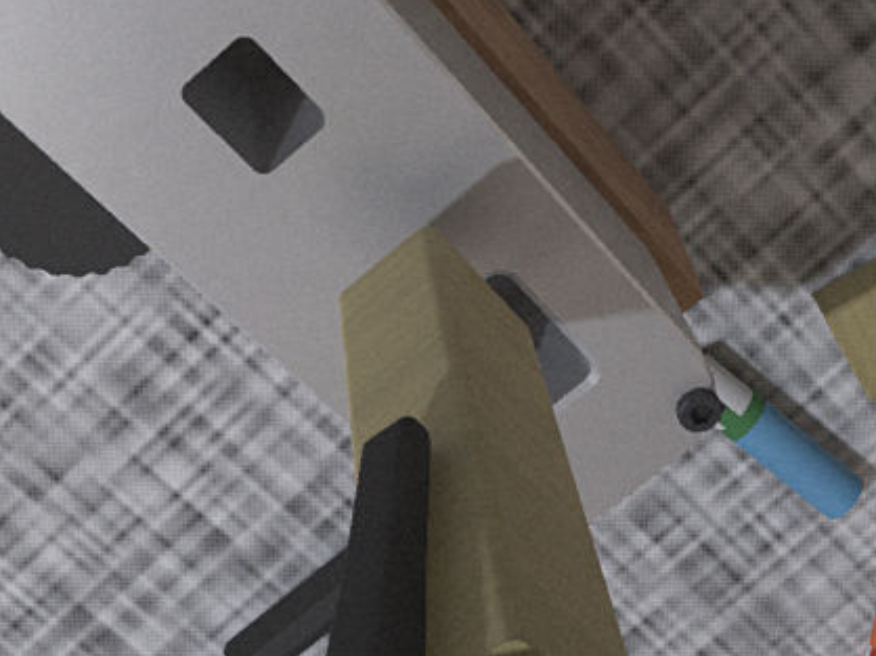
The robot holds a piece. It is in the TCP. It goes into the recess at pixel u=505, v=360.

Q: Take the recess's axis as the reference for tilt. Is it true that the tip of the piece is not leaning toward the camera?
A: Yes

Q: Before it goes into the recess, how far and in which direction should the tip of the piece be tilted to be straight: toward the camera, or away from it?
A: 3° toward the camera

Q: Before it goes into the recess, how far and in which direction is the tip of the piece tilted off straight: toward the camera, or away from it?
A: 3° away from the camera

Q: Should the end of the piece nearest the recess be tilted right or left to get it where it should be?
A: left

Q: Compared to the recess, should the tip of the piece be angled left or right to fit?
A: Left.

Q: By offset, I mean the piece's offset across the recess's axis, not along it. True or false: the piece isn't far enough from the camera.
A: True

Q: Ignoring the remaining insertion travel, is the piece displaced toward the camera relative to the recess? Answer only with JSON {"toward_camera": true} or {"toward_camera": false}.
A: {"toward_camera": true}

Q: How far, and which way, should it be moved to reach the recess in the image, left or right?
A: 7.2 mm right
